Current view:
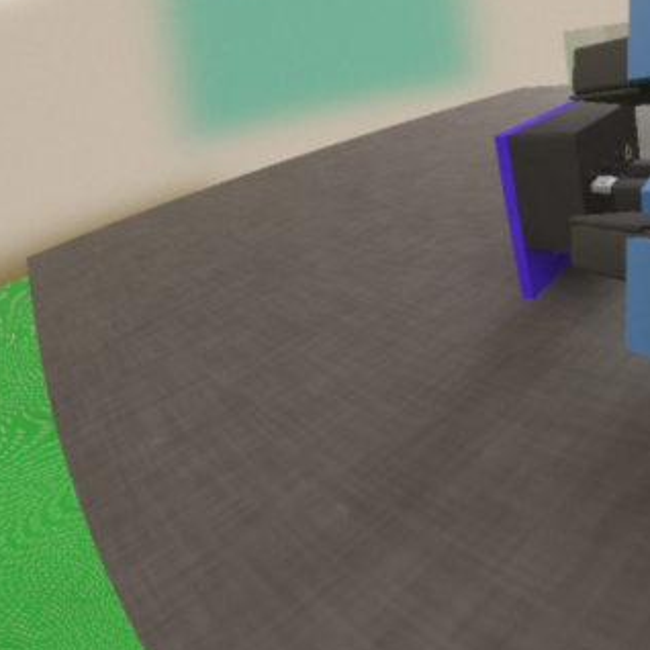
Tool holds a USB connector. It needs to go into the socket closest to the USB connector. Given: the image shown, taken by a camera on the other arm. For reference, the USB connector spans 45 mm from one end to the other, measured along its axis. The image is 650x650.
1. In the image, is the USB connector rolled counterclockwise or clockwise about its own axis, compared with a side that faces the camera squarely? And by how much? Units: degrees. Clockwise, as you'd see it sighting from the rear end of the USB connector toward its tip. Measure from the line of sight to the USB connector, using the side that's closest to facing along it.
Unclear from this view: probably between 1.0° counterclockwise and 45.0° counterclockwise. A closer look or another angle would help.

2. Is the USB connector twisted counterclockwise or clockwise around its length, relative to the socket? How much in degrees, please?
Can't tell exactly from this view: somewhere between 15.0° clockwise and 29.0° counterclockwise. I'd look again from closer, or from another side.

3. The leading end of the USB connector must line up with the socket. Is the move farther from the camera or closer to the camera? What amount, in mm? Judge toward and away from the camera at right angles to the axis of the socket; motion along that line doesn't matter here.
Can't tell exactly from this view: probably between 2.0 mm farther and 15.0 mm farther. A closer look or another angle would help.
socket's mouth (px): (593, 182)
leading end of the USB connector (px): (595, 184)
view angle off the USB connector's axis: 69.7°
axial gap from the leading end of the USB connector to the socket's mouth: 3.8 mm
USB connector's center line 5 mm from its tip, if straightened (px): (603, 184)
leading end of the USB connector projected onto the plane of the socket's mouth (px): (589, 184)
